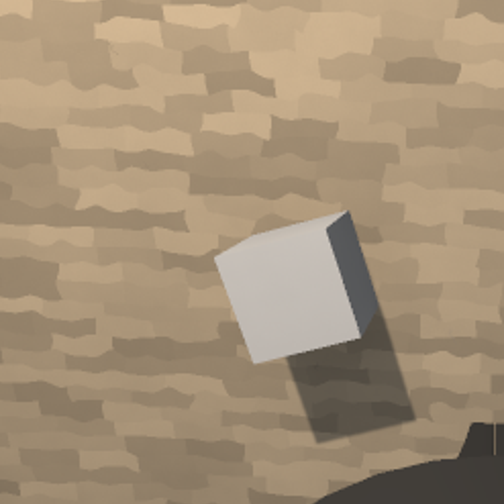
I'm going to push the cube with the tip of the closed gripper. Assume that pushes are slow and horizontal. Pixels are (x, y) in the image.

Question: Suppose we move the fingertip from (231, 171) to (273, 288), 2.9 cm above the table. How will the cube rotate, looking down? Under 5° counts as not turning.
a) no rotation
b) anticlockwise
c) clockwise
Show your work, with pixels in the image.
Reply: In the image, it goes mostly down.
The center of mass is at (303, 283).
The push's line passes left of the center of mass.
Pushing down, left of the center of mass, turns it counterclockwise.
Answer: b
